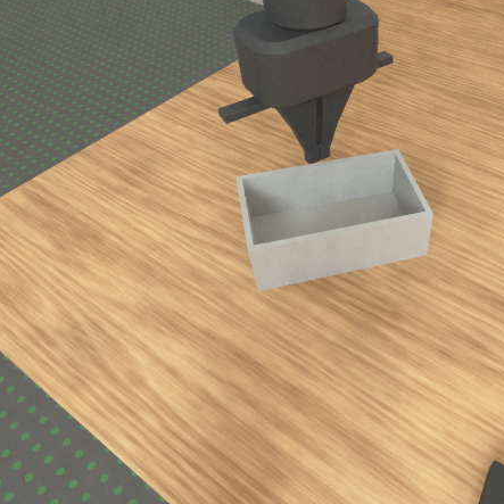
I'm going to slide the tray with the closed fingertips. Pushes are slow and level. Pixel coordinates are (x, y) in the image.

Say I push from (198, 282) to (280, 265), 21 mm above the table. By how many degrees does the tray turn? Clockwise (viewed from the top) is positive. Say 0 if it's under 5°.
-13
